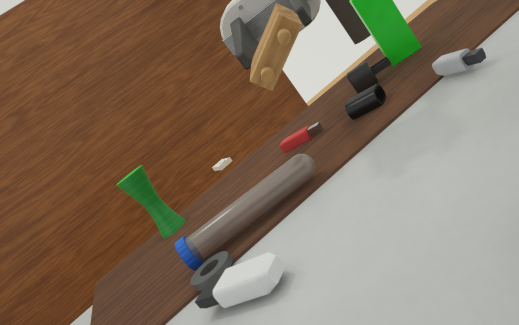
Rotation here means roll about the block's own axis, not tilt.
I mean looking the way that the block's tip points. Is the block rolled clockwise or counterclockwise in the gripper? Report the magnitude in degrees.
30° clockwise

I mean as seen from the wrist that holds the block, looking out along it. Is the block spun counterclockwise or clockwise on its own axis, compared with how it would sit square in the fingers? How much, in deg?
30° clockwise

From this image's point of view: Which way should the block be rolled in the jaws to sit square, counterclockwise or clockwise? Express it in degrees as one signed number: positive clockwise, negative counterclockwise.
+30
